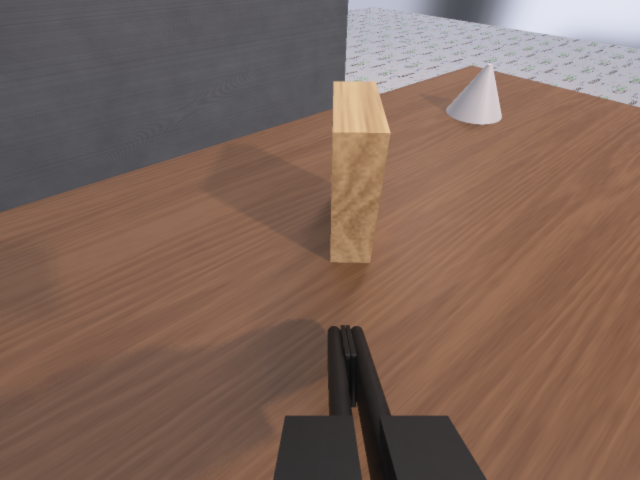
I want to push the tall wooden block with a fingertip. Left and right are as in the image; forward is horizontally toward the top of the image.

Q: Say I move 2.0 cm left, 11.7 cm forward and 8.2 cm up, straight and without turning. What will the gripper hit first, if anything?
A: The tall wooden block

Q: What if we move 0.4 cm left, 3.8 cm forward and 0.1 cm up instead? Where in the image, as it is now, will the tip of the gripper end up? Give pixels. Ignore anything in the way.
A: (334, 281)
